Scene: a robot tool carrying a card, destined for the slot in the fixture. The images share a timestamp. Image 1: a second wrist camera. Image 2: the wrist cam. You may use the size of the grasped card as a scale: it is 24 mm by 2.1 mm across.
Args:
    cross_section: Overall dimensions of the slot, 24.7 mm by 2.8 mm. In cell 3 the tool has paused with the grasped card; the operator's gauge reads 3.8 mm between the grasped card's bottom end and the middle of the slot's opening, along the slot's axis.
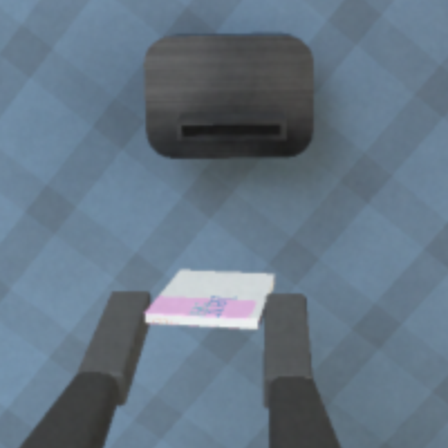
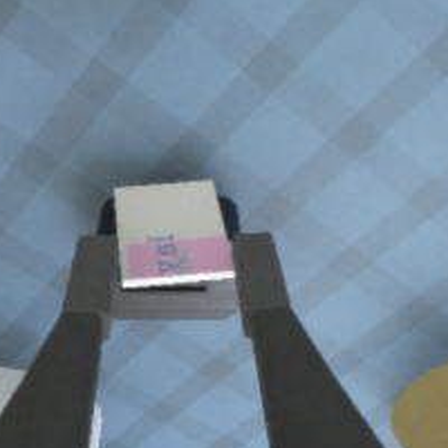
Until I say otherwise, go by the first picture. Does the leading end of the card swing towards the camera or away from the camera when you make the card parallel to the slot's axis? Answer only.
Towards
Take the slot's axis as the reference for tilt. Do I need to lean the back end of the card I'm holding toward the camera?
No.
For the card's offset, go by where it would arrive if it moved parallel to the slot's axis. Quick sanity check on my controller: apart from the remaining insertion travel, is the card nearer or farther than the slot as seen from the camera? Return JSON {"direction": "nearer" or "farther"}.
{"direction": "farther"}
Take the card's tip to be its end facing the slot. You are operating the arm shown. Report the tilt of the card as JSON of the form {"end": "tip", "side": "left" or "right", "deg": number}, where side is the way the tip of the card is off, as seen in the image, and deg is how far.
{"end": "tip", "side": "right", "deg": 9}
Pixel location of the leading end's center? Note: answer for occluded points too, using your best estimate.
(227, 275)
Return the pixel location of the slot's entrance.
(231, 130)
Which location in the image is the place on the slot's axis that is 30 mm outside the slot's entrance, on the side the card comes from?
(228, 155)
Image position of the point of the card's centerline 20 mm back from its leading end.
(212, 302)
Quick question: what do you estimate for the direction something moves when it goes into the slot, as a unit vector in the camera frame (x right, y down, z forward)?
[0.00, -0.18, 0.98]
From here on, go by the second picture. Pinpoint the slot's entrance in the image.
(163, 289)
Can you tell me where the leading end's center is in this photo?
(163, 187)
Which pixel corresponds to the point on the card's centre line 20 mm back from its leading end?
(172, 241)
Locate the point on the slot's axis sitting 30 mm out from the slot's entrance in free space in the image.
(157, 369)
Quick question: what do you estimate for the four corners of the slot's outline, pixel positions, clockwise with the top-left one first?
(119, 285), (206, 285), (206, 292), (119, 292)
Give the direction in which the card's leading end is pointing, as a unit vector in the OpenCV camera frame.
[-0.12, -0.67, 0.73]
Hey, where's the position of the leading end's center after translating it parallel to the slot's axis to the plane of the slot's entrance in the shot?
(164, 178)
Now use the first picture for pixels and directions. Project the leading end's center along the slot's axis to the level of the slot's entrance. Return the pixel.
(227, 270)
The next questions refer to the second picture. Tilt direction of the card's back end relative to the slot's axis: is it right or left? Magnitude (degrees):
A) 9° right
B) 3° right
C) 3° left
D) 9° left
A
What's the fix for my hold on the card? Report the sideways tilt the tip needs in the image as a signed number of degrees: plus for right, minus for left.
9°
